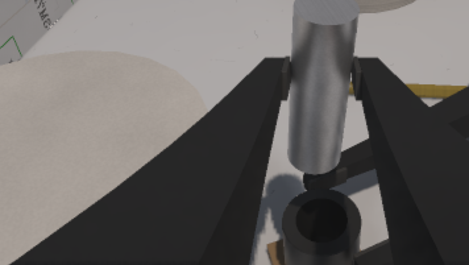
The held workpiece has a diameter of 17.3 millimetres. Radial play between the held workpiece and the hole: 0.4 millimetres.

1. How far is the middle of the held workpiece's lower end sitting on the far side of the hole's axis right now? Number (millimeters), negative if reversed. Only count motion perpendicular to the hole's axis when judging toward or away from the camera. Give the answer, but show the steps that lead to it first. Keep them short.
Tip at [313, 153], hole at [321, 219]
Gap along the axis ≈ 27.1 mm
Pushed straight in, it lands at [314, 205]
Its miss has a component of 14.2 px away from the camera
Scale that way ≈ 2.39 px/mm
Offset = 14.2 / 2.39 = 5.9 mm
Answer: 5.9
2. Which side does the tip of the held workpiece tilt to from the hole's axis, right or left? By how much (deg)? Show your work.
Tip at [313, 153]
50 mm back along its center line: [324, 25]
If it were straight, that would be at [312, 25]
The difference has a component of 12.6 px right
At about 3.74 px/mm, that's 12.6 / 3.74 = 3.4 mm
Its top leans asin(3.4 / 50) = 4° that way, so its tip points left
Answer: Left, 4°
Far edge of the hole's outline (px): [321, 198]
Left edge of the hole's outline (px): [295, 219]
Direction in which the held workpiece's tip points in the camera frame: [-0.07, 0.80, 0.60]
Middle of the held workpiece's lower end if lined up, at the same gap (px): [321, 167]
